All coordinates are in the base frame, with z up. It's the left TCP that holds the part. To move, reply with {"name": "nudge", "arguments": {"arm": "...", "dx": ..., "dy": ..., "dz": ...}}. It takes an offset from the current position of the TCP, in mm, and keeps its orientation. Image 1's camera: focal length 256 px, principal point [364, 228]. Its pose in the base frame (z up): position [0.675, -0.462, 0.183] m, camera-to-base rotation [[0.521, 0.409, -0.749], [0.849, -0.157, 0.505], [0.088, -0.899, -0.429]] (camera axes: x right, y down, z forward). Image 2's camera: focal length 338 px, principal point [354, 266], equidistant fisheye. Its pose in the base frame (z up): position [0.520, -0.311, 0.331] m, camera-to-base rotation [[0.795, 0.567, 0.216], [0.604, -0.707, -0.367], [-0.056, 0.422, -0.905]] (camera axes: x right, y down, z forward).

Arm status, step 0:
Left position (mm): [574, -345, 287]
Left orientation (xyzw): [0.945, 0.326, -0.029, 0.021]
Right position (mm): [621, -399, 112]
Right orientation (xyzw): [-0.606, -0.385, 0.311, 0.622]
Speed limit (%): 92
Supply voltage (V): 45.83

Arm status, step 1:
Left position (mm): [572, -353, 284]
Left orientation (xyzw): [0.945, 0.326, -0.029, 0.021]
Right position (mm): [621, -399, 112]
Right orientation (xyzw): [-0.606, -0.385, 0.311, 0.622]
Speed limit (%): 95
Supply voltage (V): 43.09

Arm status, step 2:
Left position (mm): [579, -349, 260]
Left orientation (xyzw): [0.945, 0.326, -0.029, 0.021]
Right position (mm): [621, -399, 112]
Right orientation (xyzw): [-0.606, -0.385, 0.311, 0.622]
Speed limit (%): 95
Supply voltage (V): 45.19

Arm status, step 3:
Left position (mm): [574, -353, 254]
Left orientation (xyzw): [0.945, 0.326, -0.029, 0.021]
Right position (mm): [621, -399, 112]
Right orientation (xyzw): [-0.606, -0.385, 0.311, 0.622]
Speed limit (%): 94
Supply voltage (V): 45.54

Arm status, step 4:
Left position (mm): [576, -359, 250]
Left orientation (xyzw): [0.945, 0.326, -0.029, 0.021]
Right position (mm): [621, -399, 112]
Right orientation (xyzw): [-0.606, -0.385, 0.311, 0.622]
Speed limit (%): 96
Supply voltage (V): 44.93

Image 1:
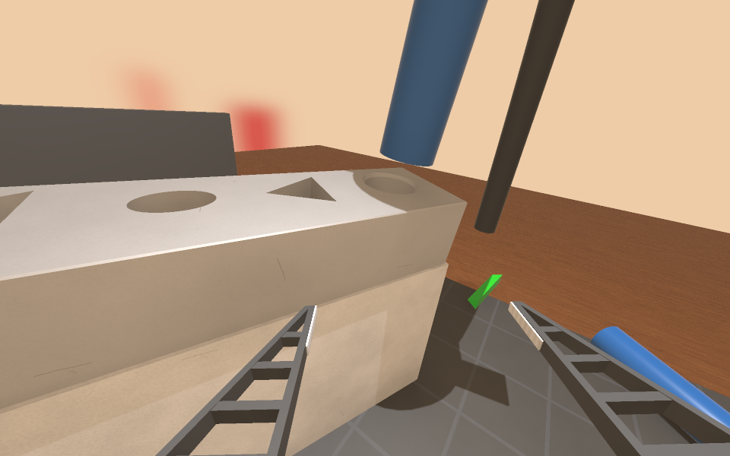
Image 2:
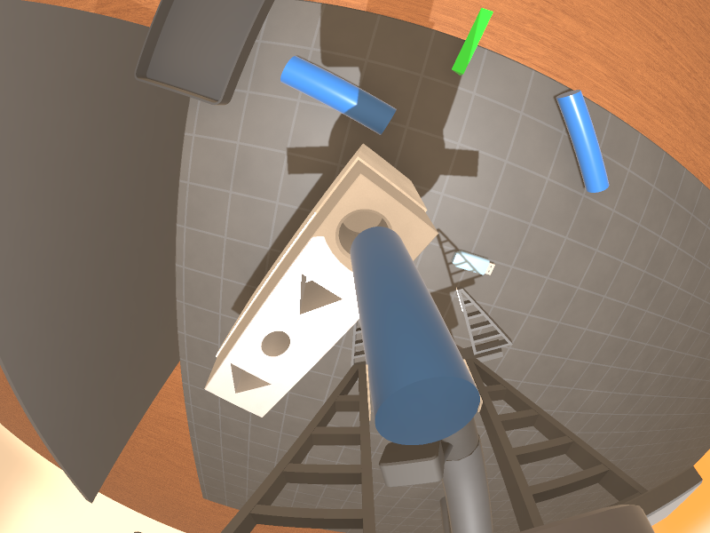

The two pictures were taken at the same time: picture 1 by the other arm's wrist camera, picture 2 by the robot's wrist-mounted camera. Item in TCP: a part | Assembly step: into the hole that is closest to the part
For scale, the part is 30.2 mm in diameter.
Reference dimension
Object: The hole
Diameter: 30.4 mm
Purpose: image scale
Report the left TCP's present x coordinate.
576

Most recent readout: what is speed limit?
96%

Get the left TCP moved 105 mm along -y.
{"name": "nudge", "arguments": {"arm": "left", "dx": 0, "dy": -105, "dz": 0}}
